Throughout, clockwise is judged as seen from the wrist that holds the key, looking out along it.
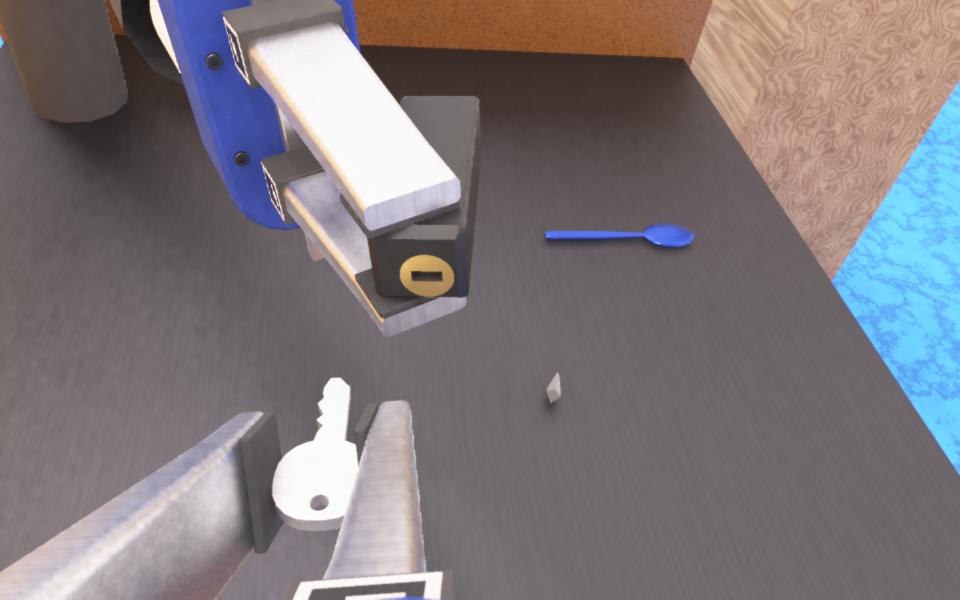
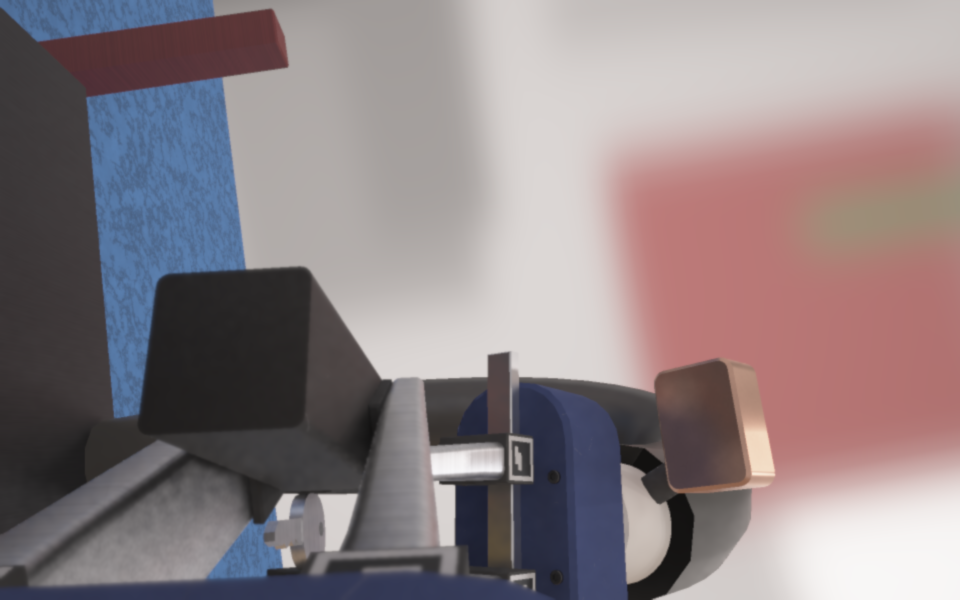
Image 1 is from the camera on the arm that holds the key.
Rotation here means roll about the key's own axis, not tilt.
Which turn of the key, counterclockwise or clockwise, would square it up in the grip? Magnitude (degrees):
counterclockwise, 6.1°
